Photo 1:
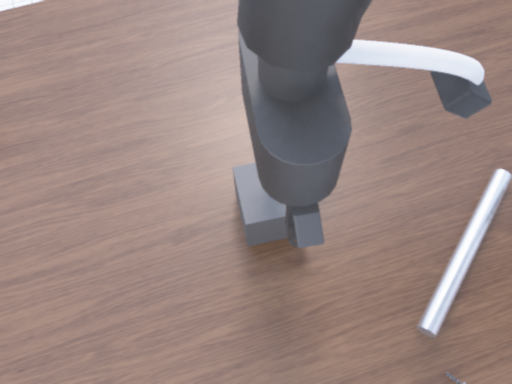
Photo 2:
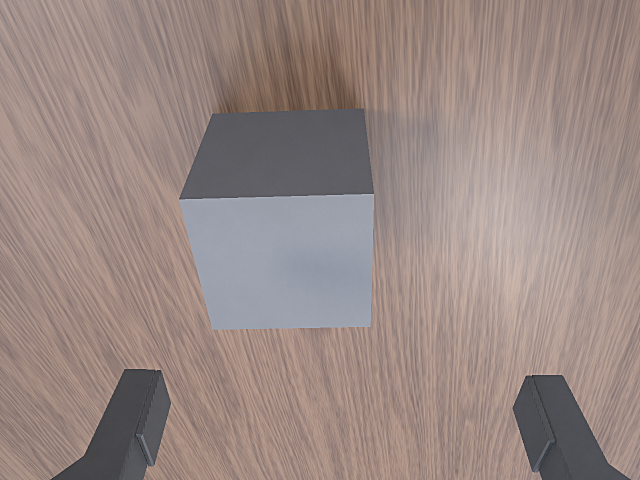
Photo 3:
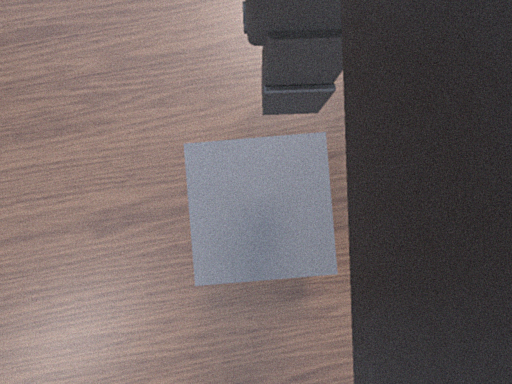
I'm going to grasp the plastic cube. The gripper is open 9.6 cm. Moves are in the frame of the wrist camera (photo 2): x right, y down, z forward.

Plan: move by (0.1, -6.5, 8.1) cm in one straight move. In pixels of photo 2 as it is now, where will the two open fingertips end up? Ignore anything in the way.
(225, 180) and (449, 183)

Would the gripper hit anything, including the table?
Yes
